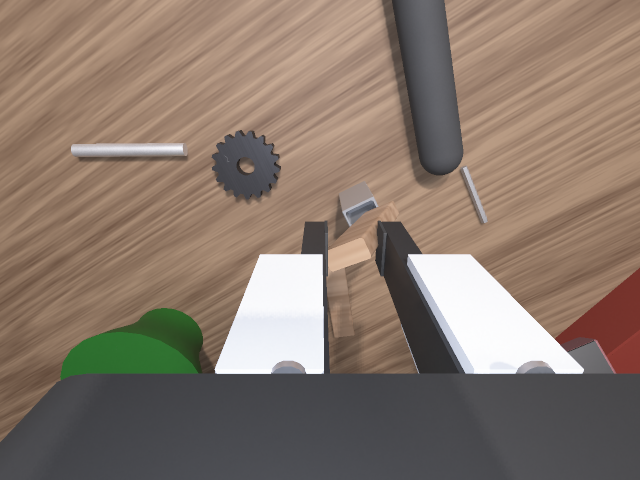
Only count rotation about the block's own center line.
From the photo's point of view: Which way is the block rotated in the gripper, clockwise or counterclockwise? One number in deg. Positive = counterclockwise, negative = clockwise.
28
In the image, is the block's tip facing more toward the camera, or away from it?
Away
